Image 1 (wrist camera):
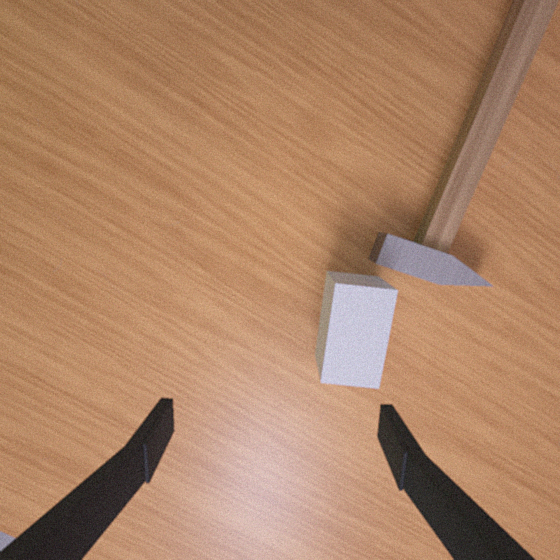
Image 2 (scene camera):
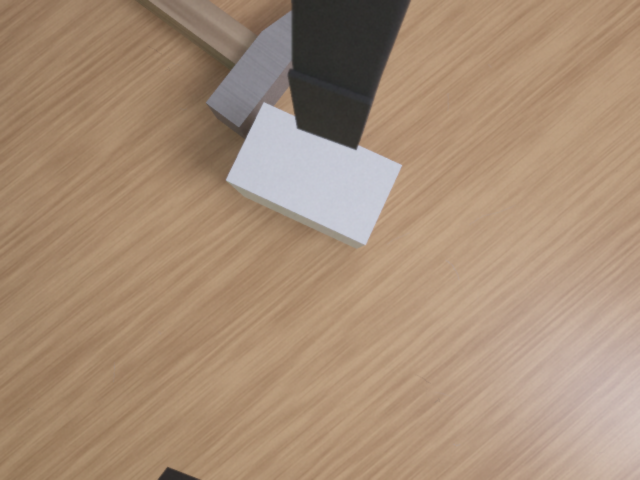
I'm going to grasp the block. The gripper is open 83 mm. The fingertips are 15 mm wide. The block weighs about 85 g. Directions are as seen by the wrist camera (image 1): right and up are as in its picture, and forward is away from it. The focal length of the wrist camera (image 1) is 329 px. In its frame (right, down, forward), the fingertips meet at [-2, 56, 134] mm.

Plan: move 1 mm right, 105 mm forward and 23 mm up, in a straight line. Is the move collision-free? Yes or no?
No

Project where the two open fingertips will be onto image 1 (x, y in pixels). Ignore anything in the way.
[221, 323] and [336, 326]

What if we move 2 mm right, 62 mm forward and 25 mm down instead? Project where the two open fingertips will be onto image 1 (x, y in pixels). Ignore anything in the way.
[210, 413] and [350, 417]

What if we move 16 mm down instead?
[174, 454] and [378, 460]

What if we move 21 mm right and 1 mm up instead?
[226, 411] and [430, 417]

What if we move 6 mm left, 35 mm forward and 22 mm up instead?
[185, 343] and [346, 348]

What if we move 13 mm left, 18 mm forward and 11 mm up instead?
[159, 375] and [339, 380]

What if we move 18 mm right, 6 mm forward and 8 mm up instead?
[220, 389] and [415, 394]

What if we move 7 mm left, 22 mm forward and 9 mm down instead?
[174, 415] and [350, 420]
